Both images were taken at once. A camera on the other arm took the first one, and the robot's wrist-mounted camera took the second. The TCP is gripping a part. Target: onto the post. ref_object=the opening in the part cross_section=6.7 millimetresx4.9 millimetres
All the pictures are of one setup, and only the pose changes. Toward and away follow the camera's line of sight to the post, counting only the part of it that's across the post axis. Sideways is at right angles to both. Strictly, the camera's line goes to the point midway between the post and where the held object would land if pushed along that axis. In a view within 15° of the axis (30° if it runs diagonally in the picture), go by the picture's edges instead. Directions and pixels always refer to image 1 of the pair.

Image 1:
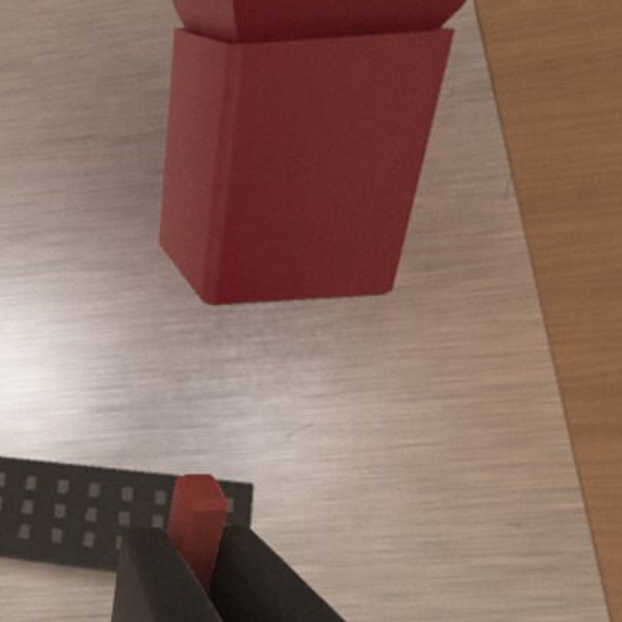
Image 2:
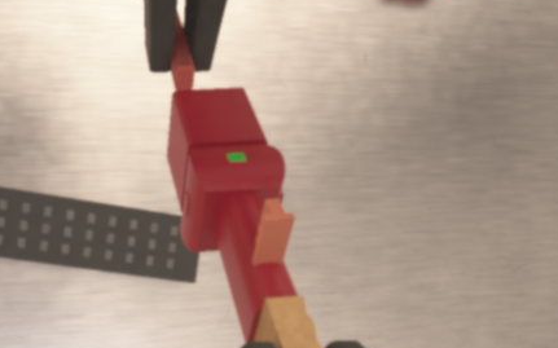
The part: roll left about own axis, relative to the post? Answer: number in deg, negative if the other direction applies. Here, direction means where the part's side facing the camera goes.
0

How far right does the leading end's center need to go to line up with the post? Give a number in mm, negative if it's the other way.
-1.3

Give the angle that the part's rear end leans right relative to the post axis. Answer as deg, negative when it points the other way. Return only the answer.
-4

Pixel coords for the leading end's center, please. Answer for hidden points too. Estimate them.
(263, 266)

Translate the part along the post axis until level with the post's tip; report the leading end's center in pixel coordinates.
(211, 509)

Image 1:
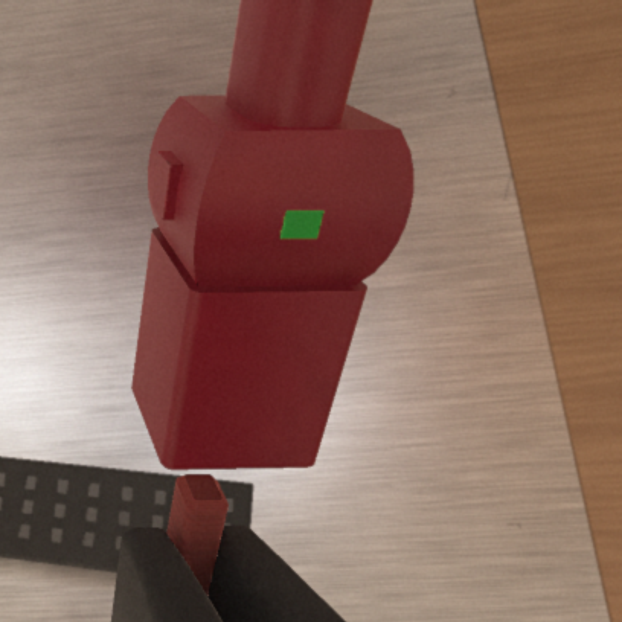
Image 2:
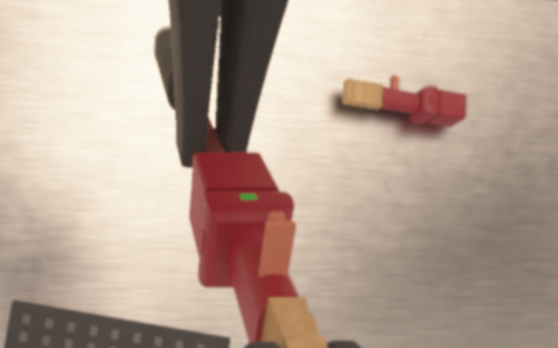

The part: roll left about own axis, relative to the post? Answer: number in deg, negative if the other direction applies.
0

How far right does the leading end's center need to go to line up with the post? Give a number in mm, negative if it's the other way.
0.0

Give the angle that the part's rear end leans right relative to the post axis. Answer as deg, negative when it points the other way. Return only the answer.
0

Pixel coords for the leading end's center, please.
(215, 424)

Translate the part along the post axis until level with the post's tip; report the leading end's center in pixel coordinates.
(203, 486)

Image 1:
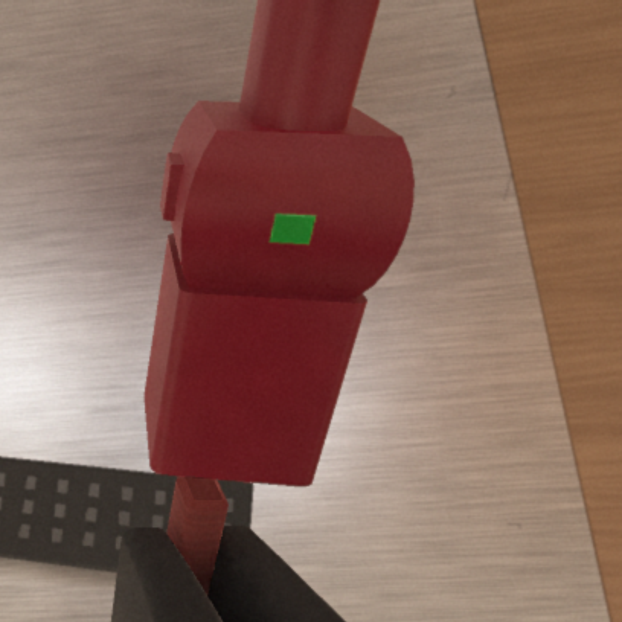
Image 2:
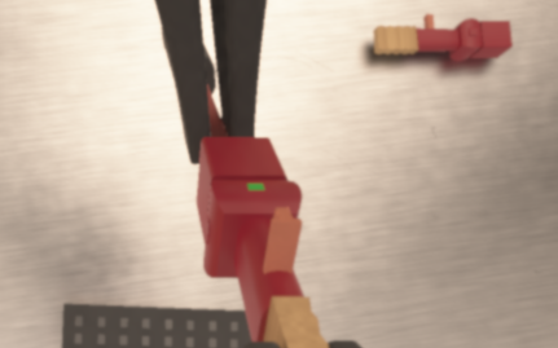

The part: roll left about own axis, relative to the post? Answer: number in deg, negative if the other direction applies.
10

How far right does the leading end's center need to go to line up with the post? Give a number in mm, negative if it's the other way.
-0.7

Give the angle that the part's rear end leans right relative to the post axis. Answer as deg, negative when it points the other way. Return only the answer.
0

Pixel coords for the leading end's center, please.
(220, 437)

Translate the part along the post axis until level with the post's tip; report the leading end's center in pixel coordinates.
(207, 498)

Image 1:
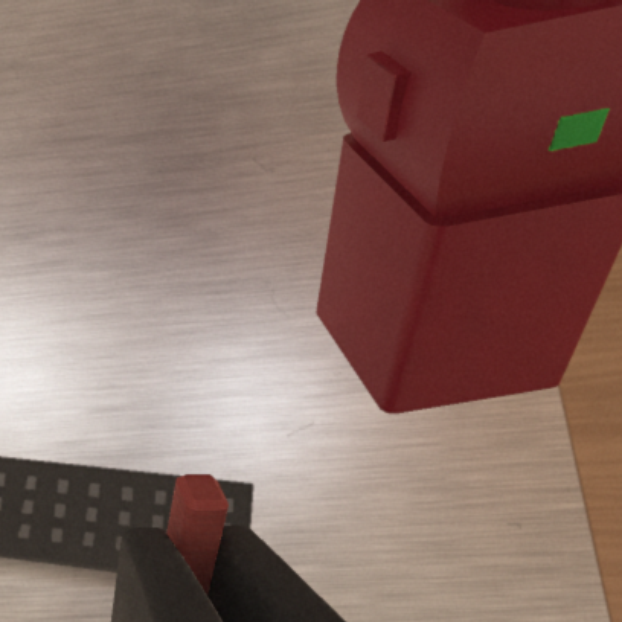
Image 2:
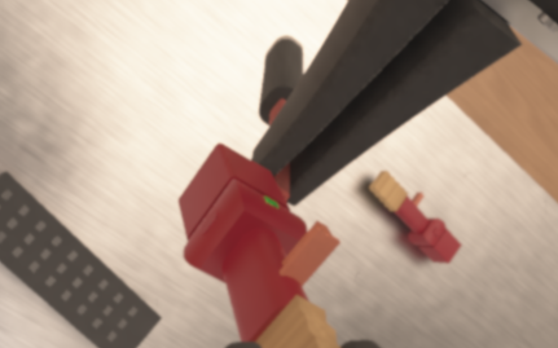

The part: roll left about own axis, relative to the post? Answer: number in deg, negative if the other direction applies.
-1

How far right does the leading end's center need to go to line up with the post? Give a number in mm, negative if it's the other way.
-16.8

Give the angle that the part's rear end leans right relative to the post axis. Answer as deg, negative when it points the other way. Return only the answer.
-4

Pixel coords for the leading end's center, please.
(427, 346)

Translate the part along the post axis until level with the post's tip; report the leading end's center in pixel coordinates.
(369, 503)

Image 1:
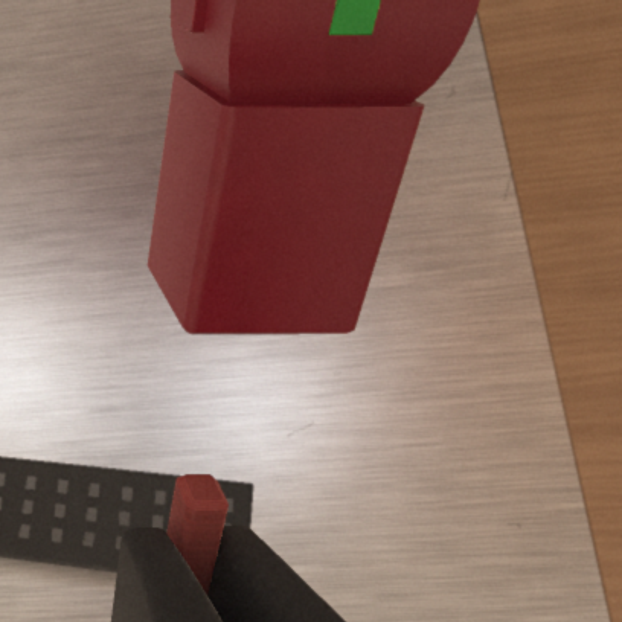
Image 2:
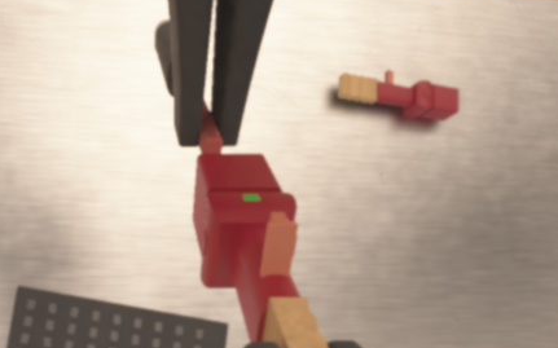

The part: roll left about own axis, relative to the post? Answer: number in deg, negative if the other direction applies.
0

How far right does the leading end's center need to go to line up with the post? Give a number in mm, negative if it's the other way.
0.0

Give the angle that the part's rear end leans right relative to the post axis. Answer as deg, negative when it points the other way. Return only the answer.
1

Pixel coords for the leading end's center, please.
(241, 296)

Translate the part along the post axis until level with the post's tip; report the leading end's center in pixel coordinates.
(203, 486)

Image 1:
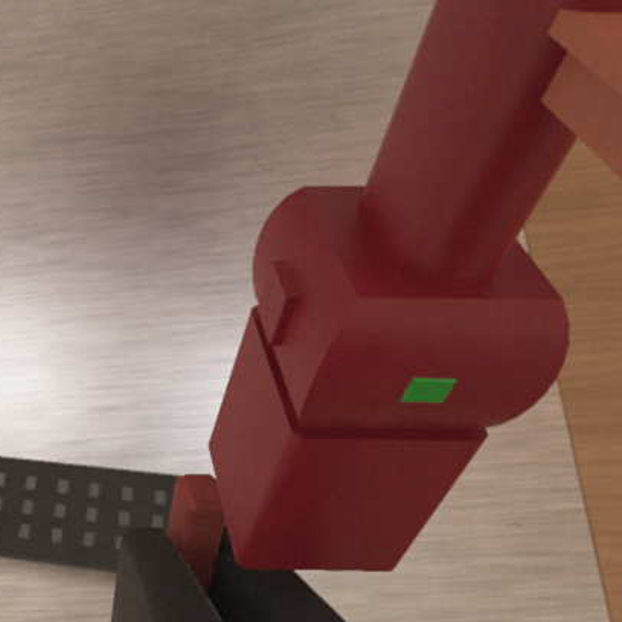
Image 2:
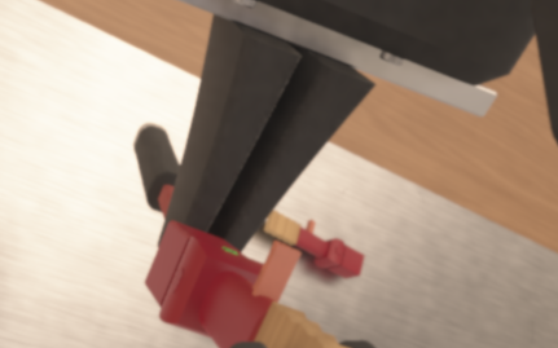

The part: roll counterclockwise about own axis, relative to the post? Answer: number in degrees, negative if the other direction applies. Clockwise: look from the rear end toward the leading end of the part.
-3

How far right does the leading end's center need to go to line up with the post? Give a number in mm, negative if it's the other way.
-9.3

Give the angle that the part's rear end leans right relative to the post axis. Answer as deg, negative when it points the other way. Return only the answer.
5

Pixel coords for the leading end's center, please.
(294, 502)

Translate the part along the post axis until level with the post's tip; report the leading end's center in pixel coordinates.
(287, 526)
